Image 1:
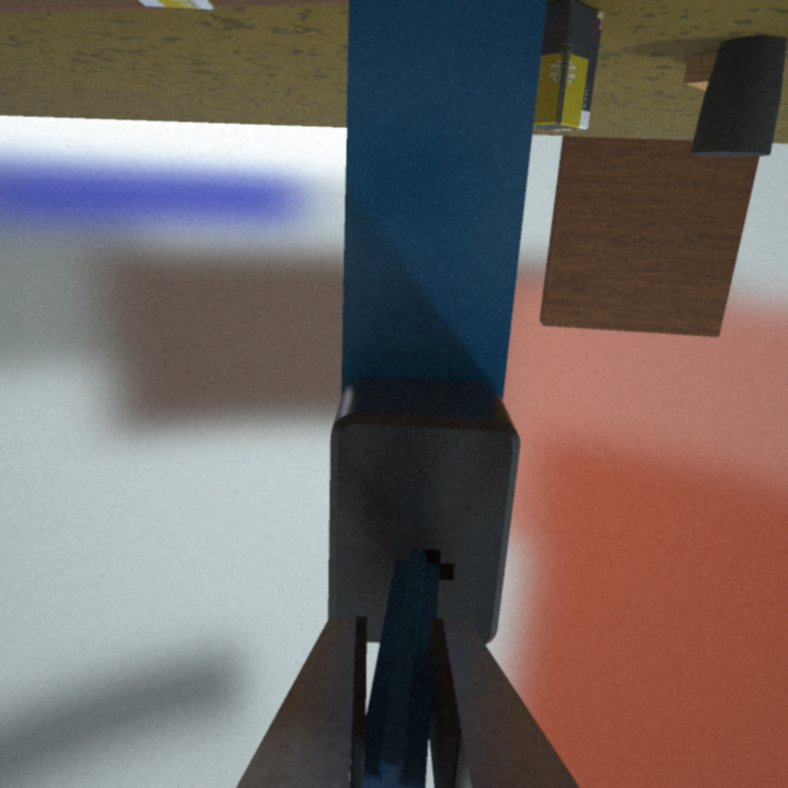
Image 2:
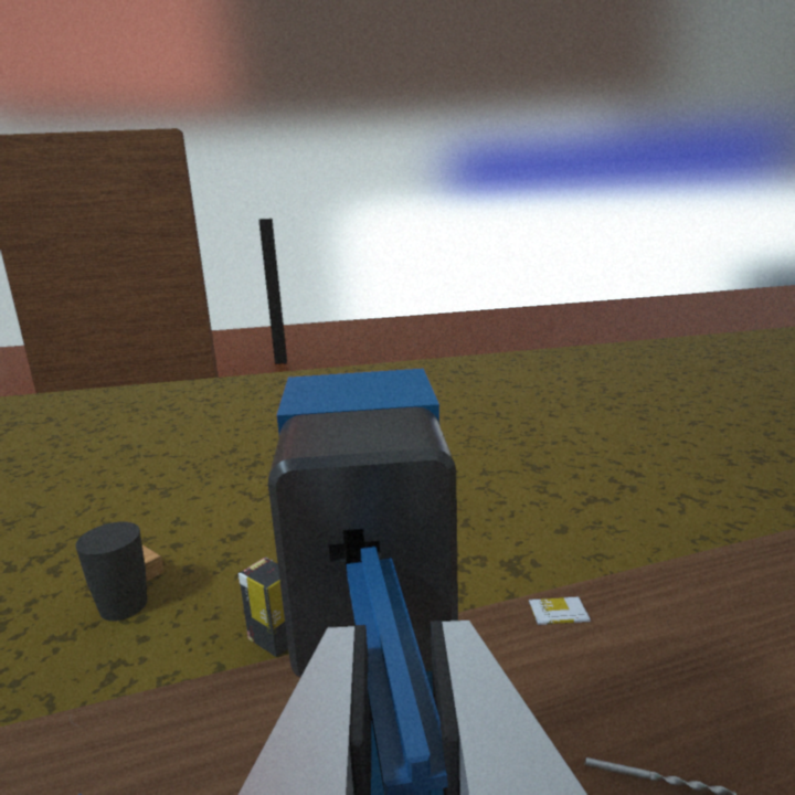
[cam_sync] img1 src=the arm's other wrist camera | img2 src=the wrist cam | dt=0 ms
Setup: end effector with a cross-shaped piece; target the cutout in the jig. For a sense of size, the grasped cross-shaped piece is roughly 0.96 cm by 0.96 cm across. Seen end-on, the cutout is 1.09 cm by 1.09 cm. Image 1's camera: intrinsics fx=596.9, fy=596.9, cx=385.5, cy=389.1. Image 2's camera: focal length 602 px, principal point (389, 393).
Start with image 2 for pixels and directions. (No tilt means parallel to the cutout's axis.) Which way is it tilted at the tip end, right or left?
left

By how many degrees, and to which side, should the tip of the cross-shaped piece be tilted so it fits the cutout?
5.5° to the right

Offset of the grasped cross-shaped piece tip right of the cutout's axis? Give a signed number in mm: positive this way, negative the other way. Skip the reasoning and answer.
2.9

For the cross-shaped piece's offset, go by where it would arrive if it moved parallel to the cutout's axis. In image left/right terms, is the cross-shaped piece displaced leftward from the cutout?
No

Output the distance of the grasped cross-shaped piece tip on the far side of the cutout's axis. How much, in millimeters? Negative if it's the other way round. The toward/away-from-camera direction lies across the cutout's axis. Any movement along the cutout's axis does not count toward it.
2.3
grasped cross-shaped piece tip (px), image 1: (417, 567)
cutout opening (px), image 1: (429, 570)
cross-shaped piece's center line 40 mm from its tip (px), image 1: (397, 722)
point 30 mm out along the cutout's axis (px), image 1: (436, 676)
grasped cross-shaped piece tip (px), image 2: (369, 566)
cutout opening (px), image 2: (354, 551)
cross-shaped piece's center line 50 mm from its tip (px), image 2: (419, 782)
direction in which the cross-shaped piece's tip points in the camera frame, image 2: [-0.17, -0.31, 0.94]
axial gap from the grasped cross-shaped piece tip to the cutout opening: 2.3 mm
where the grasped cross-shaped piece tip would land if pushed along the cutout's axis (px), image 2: (368, 559)
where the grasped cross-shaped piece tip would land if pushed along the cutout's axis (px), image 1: (417, 560)
